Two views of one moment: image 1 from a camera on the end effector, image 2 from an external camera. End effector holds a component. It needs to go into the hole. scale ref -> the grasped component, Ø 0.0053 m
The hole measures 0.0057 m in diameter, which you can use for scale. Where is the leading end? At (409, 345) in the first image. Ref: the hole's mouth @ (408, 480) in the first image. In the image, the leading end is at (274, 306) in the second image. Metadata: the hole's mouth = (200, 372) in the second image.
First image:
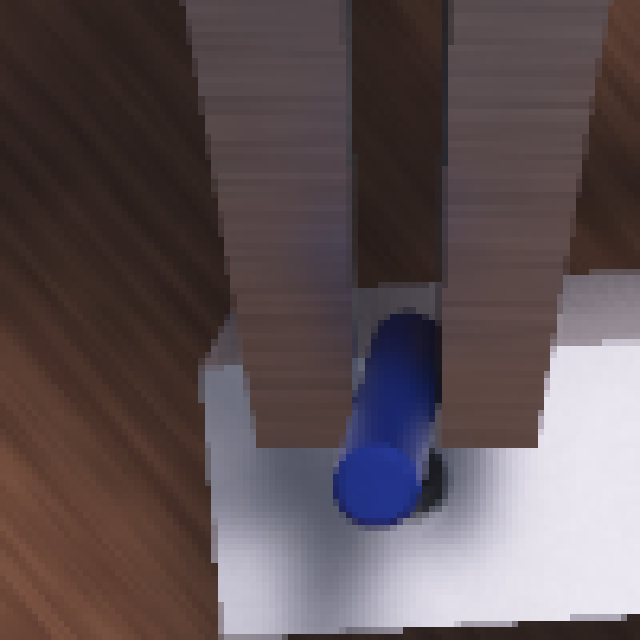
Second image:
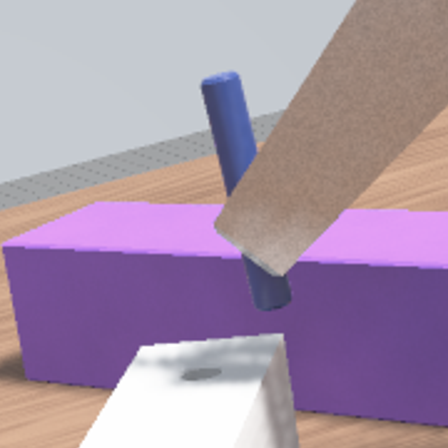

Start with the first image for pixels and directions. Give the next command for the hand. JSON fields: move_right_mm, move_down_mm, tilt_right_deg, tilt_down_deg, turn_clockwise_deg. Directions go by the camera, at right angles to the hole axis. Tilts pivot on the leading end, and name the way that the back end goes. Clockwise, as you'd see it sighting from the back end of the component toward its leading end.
{"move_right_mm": -0.3, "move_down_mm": 11.6, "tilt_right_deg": 2, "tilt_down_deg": -6, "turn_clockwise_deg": 0}
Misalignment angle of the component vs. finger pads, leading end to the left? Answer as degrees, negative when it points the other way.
-3.8
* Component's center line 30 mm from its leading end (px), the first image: (378, 479)
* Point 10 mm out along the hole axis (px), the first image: (404, 511)
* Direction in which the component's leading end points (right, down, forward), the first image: [0.07, -0.27, 0.96]
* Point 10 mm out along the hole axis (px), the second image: (189, 303)
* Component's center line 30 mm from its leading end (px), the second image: (222, 89)
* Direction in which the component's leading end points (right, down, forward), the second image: [0.27, 0.94, 0.22]
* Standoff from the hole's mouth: 8.8 mm
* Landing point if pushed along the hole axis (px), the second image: (283, 367)
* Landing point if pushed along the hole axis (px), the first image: (412, 325)
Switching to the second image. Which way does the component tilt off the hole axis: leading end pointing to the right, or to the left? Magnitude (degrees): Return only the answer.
Right, 4.9°
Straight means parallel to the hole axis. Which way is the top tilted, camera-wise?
Away from the camera.
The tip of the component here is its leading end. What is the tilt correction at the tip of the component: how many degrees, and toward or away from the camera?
3.5° away from the camera
